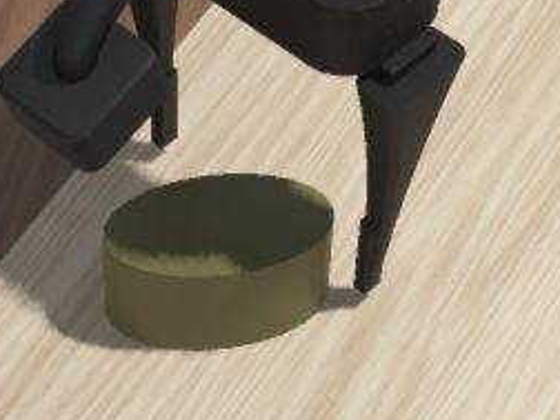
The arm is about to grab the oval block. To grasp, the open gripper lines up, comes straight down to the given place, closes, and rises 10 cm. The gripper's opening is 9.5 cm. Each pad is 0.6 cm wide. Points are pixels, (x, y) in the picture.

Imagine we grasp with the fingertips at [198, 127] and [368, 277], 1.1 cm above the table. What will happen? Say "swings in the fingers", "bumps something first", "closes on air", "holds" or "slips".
closes on air
